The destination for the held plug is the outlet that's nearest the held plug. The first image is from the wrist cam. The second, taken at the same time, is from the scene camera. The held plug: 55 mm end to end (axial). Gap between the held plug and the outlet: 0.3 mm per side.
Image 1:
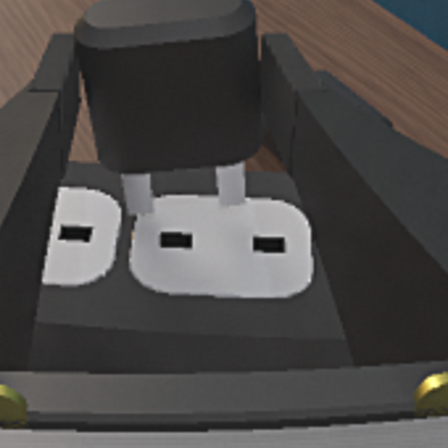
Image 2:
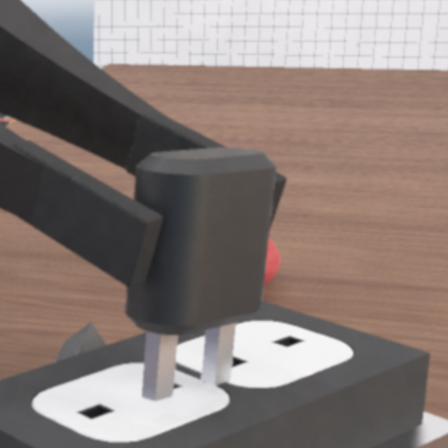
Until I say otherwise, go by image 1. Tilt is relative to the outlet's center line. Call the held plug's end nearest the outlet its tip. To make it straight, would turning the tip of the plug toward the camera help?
Yes

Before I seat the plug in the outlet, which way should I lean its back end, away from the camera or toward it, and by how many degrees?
Away from the camera, by 2 degrees.

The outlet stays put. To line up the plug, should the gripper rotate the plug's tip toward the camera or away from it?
Rotate the tip 2° toward the camera.

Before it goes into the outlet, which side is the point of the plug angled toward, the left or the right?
It's angled toward the right.

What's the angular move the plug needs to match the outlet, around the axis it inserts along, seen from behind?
5 degrees clockwise

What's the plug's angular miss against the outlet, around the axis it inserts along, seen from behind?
5 degrees counterclockwise

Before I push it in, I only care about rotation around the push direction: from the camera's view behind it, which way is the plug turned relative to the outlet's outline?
Counterclockwise

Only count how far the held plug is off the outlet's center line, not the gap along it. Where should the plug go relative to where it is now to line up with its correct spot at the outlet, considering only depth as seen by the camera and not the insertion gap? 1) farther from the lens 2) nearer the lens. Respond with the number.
2

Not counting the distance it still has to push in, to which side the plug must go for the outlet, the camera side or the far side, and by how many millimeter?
To the camera side, 9 mm.

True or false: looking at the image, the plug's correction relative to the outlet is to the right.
True

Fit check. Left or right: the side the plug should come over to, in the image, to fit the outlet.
Right
